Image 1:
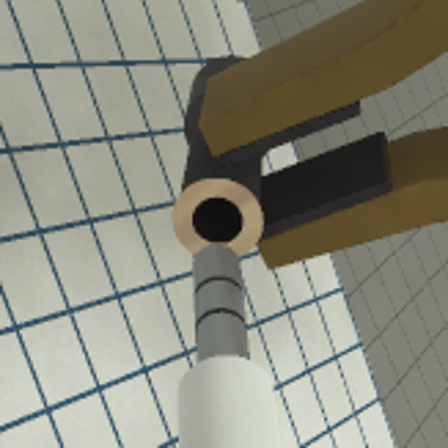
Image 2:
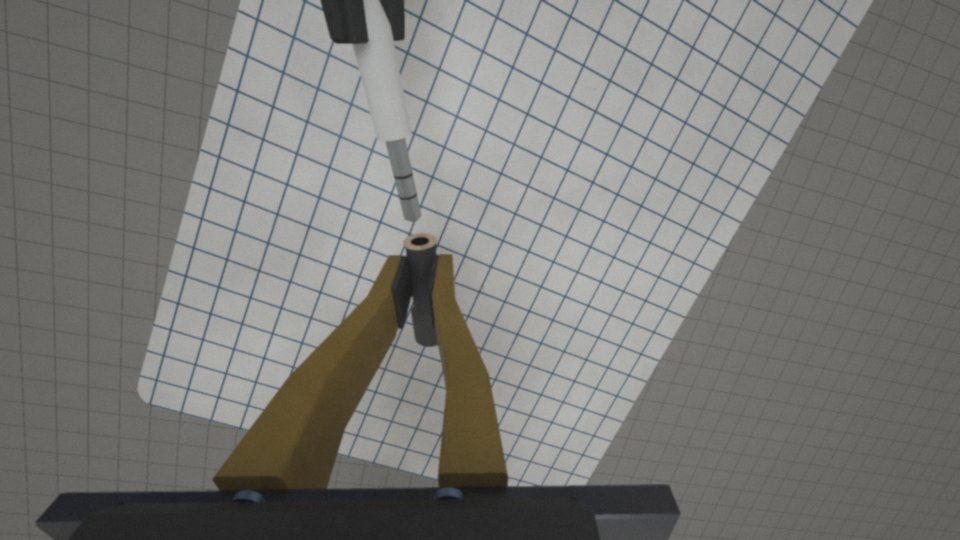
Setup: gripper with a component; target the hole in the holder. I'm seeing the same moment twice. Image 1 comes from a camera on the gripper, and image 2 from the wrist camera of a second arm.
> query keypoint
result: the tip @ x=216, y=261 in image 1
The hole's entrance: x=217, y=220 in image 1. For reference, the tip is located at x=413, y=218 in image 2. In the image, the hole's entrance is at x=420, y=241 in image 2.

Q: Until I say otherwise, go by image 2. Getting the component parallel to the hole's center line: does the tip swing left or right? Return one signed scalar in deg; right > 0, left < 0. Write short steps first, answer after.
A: Tip at x=413, y=218
50 mm back along its center line: x=377, y=63
If it were straight, that would be at x=393, y=61
The difference has a component of 15.7 px left
At about 3.57 px/mm, that's 15.7 / 3.57 = 4.4 mm
Its tail end leans asin(4.4 / 50) = 5° that way, so its tip points right
Answer: -5
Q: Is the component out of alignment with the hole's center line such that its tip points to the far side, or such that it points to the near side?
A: far side
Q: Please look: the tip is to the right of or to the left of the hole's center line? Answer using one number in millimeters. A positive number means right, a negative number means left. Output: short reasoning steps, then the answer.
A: Tip at x=413, y=218, hole at x=420, y=241
Gap along the axis ≈ 9.1 mm
Pushed straight in, it lands at x=416, y=240
Its miss has a component of 3.9 px left
Scale that way ≈ 2.73 px/mm
Offset = 3.9 / 2.73 = 1.4 mm
Answer: -1.4
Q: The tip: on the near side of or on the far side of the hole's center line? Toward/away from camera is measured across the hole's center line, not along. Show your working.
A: Image 2: tip at x=413, y=218, hole at x=420, y=241
Image 1: tip at x=216, y=261, hole at x=217, y=220
Let g be the gap along the axis, d the offset away from image 2's camera, and s the offset to the right in image 2
s ≈ -1.4 mm
In image 2 it looks 8.3 mm out along the axis: 0.88 g + 0.48 d = 8.3
In image 1 it looks 0.5 mm across the axis (right is positive): -0.74 d - 0.67 s = 0.5
Solving: g = 9.1 mm, d = 0.6 mm
Answer: far side
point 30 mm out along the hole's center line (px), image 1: x=203, y=332
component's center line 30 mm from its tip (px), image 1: x=225, y=395
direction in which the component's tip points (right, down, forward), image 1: [-0.11, -0.64, 0.76]
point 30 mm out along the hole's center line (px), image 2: x=410, y=161
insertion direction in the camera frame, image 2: [0.02, 0.84, 0.55]
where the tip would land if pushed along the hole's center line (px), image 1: x=220, y=230
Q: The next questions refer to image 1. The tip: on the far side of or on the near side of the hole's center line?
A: far side
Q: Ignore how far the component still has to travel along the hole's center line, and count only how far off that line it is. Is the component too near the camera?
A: No
